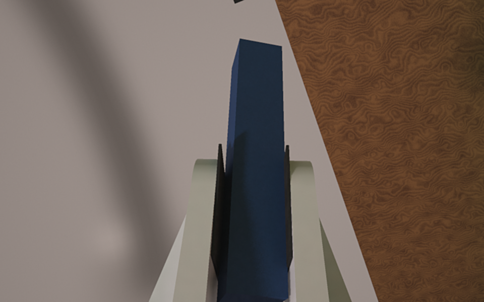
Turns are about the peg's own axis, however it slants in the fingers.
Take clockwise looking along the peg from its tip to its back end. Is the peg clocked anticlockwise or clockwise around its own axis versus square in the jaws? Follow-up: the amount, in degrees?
13 degrees anticlockwise
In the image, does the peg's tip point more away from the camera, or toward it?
Away
